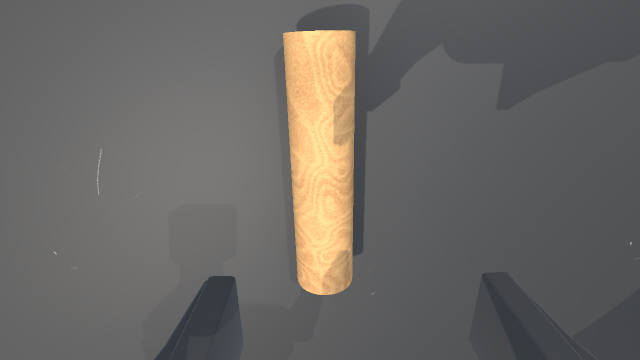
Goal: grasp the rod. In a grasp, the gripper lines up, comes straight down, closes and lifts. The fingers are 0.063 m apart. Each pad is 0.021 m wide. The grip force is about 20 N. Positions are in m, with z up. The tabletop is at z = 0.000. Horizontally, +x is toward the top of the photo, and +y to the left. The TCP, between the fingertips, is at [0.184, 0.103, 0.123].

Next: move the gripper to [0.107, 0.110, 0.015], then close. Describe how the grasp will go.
It's held firmly, and lifts cleanly.

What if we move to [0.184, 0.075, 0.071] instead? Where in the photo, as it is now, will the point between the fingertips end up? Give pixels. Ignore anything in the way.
[410, 217]

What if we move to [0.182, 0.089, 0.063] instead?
[372, 213]

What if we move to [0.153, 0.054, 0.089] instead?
[465, 306]

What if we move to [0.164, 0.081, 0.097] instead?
[405, 300]

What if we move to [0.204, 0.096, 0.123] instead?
[389, 245]
